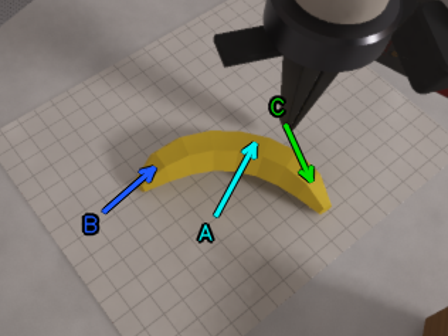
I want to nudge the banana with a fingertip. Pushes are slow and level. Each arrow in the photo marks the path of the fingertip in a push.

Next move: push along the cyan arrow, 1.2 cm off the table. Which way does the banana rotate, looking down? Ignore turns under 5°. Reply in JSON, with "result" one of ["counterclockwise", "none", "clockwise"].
{"result": "counterclockwise"}
